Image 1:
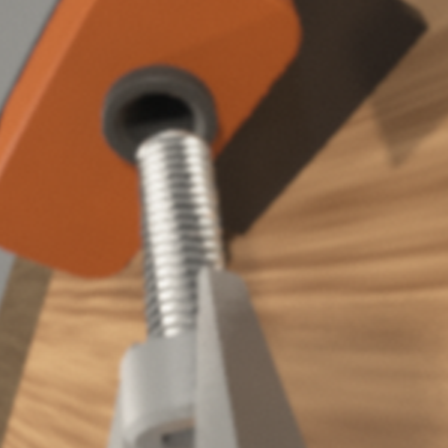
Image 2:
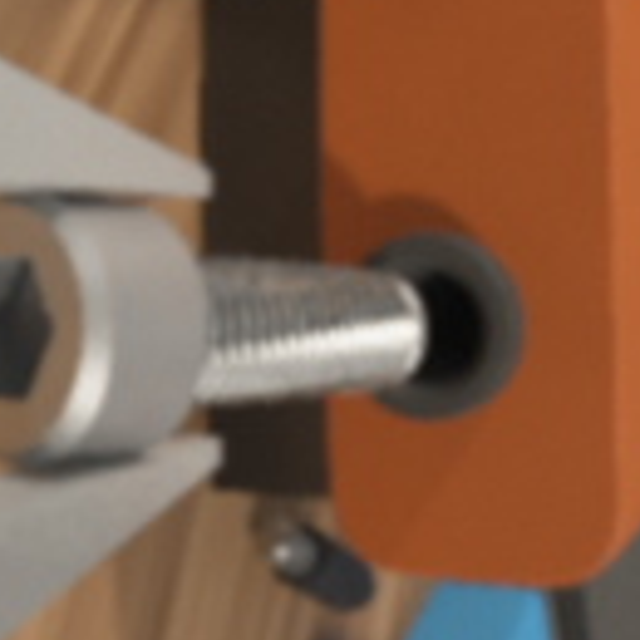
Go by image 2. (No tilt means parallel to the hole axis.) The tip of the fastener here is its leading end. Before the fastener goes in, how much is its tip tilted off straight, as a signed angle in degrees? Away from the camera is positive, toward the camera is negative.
-5°
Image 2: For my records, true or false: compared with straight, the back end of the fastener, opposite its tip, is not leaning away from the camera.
False
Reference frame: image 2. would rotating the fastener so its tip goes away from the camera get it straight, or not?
yes
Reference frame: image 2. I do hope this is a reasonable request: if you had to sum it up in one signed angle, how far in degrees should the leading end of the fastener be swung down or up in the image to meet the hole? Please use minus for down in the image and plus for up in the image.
+5°
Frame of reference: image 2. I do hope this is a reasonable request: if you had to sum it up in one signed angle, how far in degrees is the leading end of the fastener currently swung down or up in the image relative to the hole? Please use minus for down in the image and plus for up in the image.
-5°
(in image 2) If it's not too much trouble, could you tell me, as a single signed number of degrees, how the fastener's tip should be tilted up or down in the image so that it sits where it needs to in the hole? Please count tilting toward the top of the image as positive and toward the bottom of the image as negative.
+5°
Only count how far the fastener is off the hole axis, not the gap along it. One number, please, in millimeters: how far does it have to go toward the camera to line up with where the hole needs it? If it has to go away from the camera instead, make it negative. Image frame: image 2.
+3.7 mm
